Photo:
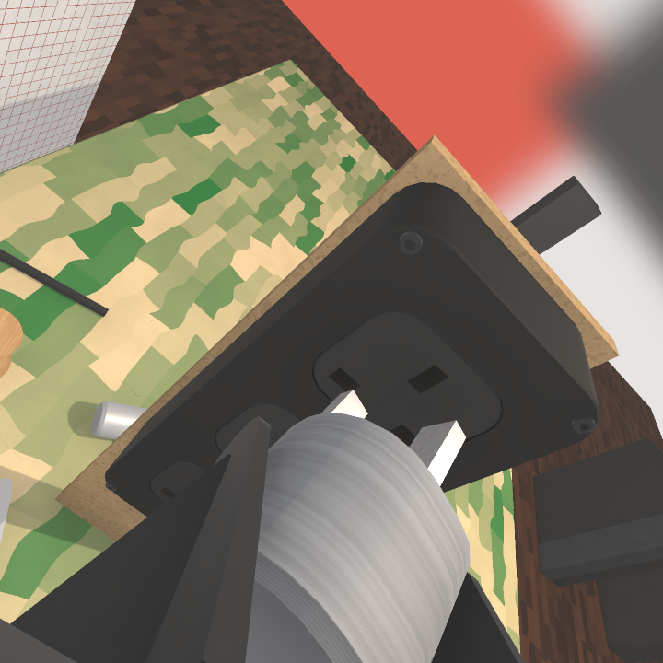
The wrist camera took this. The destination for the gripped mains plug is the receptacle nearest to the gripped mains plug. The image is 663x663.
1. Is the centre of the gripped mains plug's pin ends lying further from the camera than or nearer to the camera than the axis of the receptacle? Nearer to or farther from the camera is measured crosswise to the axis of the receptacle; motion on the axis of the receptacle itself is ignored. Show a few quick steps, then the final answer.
Leading end at [414, 436], receptacle at [403, 393]
Gap along the axis ≈ 14.6 mm
Pushed straight in, it lands at [423, 390]
Its miss has a component of 7.2 px nearer to the camera
Scale that way ≈ 3.14 px/mm
Offset = 7.2 / 3.14 = 2.3 mm
Final answer: nearer

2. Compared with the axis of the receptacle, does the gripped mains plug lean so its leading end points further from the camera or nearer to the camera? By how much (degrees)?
further, 4 degrees

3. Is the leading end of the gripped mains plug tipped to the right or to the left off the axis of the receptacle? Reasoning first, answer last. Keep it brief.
Leading end at [414, 436]
30 mm back along its center line: [339, 547]
If it were straight, that would be at [387, 577]
The difference has a component of 53.5 px to the left
At about 6.39 px/mm, that's 53.5 / 6.39 = 8.4 mm
Its tail end leans asin(8.4 / 30) = 16° that way, so its leading end points to the right
Final answer: right

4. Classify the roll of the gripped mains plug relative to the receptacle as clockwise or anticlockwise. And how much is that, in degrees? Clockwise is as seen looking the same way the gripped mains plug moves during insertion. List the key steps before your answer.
Across its leading end, its midline runs from [380, 379] to [447, 491]
Matched to the receptacle, that would run from [373, 382] to [455, 490]
So it's rolled about 8° clockwise
Final answer: clockwise, 8 degrees

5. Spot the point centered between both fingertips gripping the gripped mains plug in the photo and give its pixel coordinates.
[342, 512]

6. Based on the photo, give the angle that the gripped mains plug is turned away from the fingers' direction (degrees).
35 degrees

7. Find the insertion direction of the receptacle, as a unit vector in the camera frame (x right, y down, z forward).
[0.28, -0.56, 0.78]

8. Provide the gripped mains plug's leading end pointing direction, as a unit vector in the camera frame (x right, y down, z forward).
[0.53, -0.43, 0.73]
